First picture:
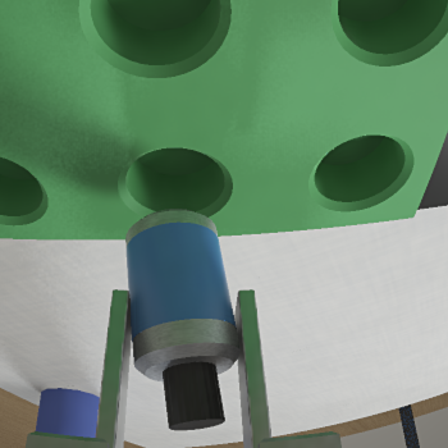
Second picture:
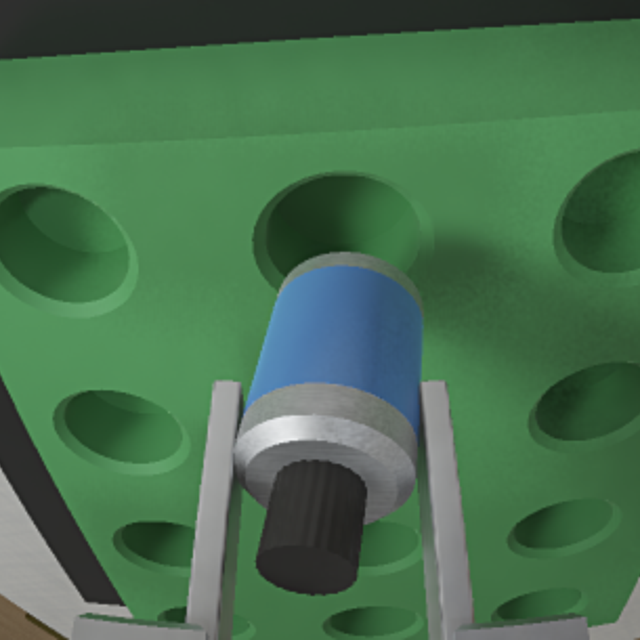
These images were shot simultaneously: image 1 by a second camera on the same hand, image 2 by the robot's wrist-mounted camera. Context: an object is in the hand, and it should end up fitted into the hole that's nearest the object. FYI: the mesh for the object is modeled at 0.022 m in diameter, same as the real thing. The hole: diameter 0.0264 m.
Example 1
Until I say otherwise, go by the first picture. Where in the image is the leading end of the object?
[170, 230]
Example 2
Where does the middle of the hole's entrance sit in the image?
[175, 189]
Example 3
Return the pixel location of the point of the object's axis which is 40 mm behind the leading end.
[192, 389]
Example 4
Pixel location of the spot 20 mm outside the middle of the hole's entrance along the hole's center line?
[174, 251]
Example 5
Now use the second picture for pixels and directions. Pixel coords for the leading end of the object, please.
[351, 302]
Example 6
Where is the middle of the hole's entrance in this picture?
[343, 247]
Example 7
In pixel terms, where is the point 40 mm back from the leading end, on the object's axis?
[315, 517]
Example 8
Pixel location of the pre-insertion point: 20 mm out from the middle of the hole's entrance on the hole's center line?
[345, 331]
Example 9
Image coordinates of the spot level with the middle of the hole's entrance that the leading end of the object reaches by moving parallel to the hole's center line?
[349, 247]
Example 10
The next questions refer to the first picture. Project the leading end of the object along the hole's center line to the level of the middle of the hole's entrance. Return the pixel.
[171, 188]
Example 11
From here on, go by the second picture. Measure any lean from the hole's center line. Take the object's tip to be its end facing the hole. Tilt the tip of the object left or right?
Left
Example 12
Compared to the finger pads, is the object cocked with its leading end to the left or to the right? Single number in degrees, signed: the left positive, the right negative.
-7
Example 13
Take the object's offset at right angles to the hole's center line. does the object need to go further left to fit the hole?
yes
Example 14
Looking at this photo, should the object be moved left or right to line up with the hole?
It should be moved left.
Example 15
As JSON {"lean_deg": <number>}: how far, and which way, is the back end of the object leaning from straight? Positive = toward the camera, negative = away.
{"lean_deg": 3}
